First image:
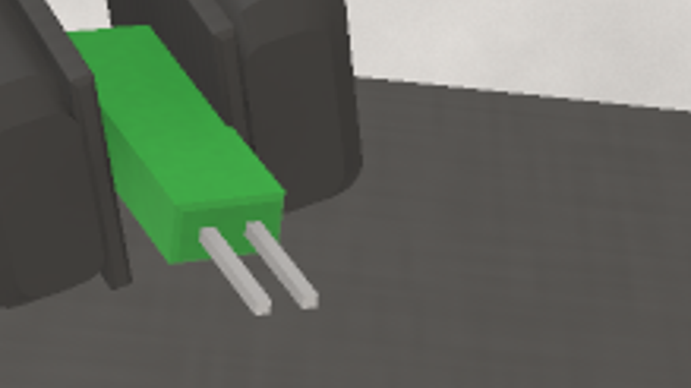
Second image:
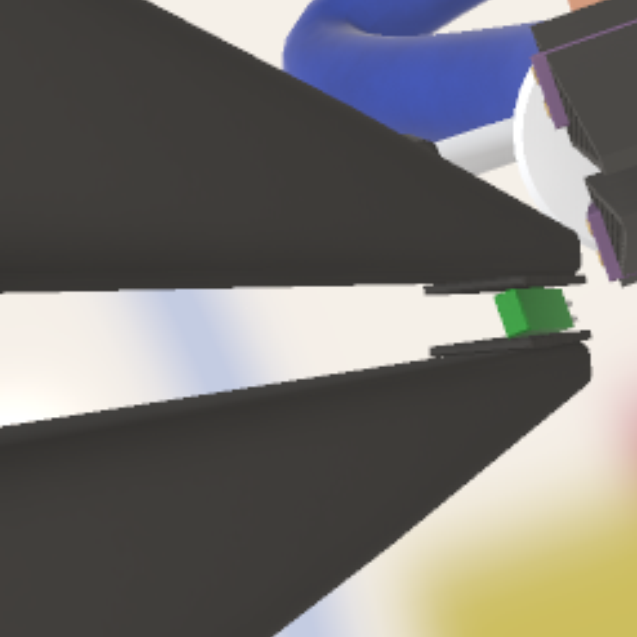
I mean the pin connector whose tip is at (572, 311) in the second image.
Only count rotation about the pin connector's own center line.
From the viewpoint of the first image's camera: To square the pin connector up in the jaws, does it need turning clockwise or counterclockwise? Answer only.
counterclockwise
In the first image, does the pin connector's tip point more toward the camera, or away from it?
toward
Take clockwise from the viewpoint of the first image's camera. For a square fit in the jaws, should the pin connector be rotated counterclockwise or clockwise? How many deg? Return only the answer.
15 degrees counterclockwise
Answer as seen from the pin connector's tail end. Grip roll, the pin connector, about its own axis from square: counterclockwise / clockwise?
counterclockwise
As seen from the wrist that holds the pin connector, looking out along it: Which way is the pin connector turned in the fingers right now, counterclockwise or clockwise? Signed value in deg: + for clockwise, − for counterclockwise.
-15
